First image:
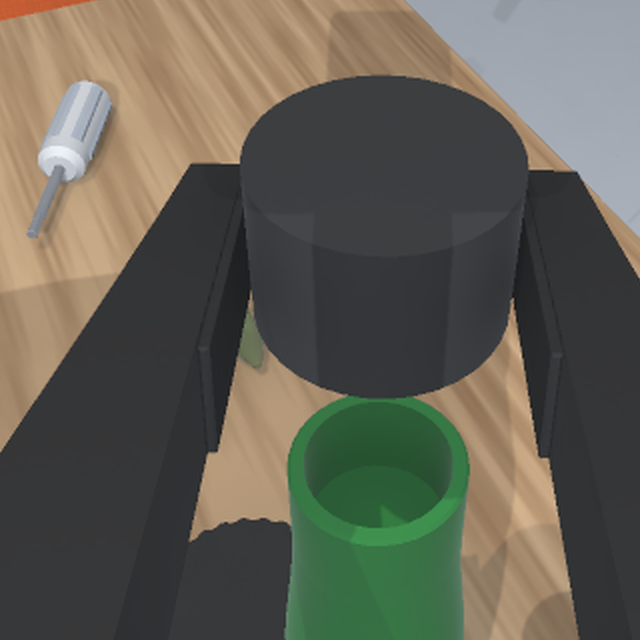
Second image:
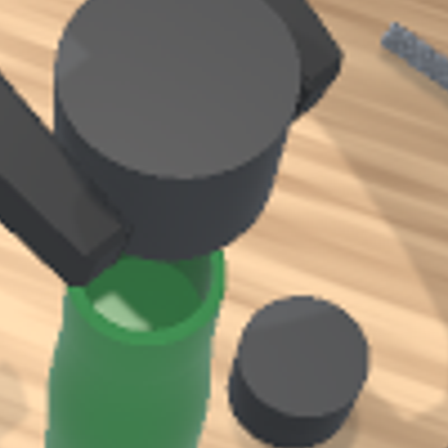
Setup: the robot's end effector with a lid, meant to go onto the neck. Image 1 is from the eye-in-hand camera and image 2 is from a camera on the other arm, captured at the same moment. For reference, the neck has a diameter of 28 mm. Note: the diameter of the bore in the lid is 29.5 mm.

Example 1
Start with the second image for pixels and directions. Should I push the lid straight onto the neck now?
Yes. It's lined up and straight, so slide it straight on.
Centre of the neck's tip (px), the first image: [378, 461]
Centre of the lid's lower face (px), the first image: [381, 298]
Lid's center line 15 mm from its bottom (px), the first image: [383, 213]
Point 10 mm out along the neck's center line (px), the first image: [379, 421]
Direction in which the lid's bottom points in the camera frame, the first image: [-0.02, 0.76, 0.65]
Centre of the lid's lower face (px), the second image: [163, 162]
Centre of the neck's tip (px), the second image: [146, 270]
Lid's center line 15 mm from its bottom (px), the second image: [172, 106]
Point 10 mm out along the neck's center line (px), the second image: [150, 242]
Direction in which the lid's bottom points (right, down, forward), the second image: [-0.01, 0.33, 0.94]
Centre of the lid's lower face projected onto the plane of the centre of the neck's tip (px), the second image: [147, 271]
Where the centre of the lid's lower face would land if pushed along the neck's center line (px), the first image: [378, 460]
